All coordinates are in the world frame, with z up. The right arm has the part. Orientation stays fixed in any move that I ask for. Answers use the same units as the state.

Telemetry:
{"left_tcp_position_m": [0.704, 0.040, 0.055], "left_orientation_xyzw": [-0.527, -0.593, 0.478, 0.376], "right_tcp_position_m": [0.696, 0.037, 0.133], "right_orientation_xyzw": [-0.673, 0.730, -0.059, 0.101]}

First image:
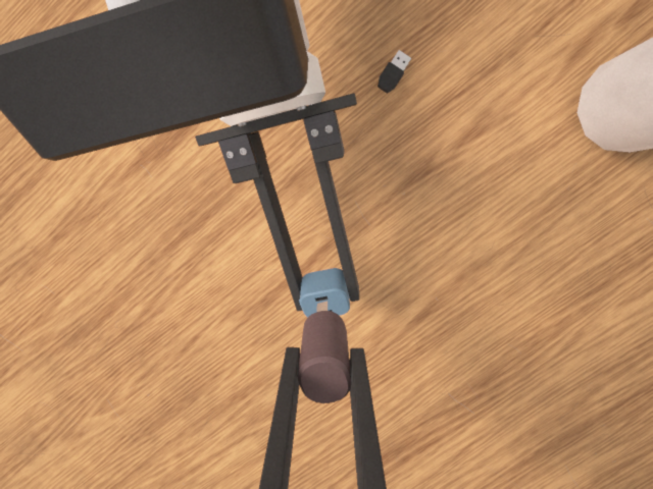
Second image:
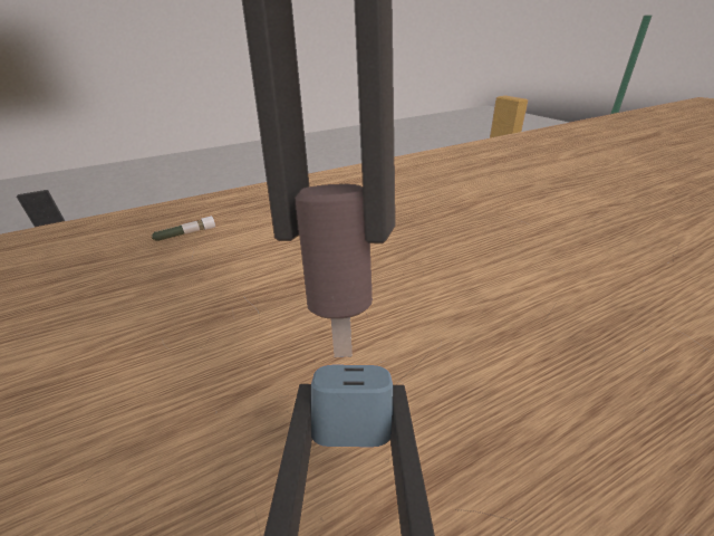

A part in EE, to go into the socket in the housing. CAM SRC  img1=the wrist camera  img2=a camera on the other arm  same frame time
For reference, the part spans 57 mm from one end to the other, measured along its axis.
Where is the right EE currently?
[0.696, 0.037, 0.133]
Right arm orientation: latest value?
[-0.673, 0.730, -0.059, 0.101]
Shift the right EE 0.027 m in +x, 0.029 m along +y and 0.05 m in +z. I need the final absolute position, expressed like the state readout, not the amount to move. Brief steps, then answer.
Now at [0.696, 0.037, 0.133]
Move by [0.027, 0.029, 0.050]
x: 0.696 + 0.027 = 0.723
y: 0.037 + 0.029 = 0.066
z: 0.133 + 0.050 = 0.183
Final answer: [0.723, 0.066, 0.183]
